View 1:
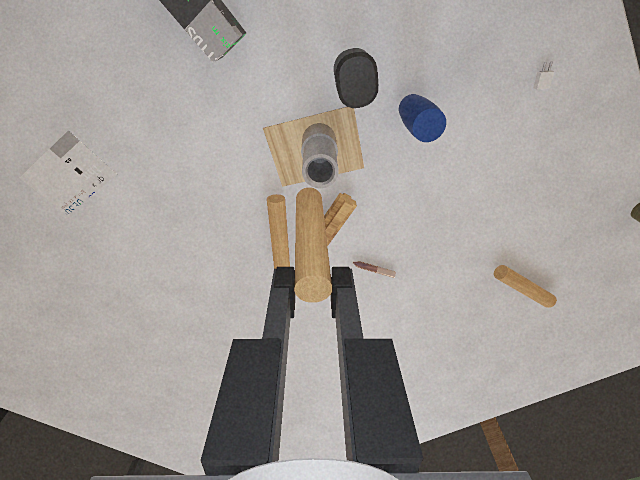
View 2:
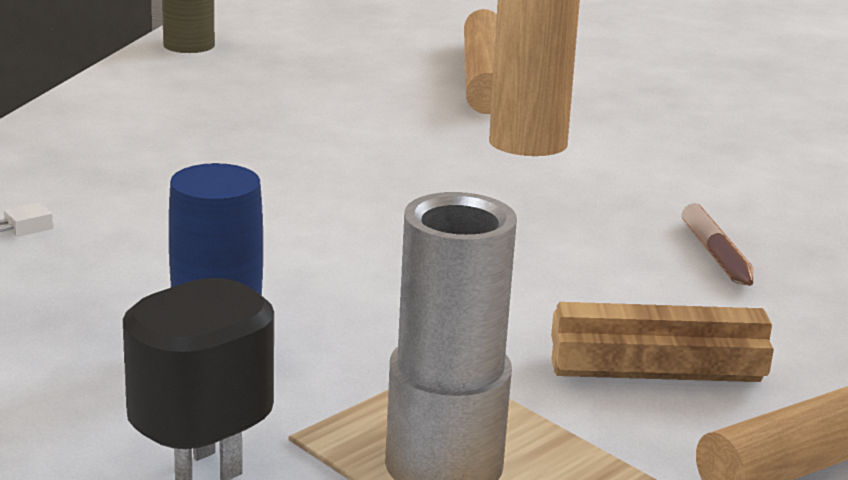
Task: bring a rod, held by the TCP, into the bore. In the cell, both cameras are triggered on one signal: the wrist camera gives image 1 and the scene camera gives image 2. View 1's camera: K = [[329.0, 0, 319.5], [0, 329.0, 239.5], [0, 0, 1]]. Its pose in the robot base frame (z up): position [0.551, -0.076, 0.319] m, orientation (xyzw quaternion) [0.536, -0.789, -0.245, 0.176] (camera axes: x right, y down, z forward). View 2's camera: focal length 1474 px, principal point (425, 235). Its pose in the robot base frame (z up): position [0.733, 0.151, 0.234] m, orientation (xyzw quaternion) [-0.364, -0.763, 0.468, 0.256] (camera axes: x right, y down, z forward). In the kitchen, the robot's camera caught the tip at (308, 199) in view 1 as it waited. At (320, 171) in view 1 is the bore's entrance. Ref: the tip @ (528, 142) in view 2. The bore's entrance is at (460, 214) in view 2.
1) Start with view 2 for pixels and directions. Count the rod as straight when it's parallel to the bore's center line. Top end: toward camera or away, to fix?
toward
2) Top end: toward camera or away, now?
away
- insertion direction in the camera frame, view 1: [-0.01, -0.57, 0.82]
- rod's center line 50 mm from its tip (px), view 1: (310, 237)
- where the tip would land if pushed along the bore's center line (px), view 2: (521, 219)
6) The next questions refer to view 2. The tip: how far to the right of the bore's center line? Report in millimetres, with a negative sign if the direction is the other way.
+15.6
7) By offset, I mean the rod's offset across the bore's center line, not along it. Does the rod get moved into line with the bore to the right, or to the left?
left
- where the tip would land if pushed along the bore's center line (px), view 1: (309, 186)
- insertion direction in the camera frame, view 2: [-0.05, 0.90, 0.43]
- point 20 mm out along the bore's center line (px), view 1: (320, 182)
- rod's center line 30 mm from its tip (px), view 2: (536, 24)
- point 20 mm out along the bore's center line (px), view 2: (465, 141)
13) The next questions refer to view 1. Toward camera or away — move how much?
12.9 mm toward the camera.
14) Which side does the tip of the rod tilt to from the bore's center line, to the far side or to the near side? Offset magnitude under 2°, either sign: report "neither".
neither
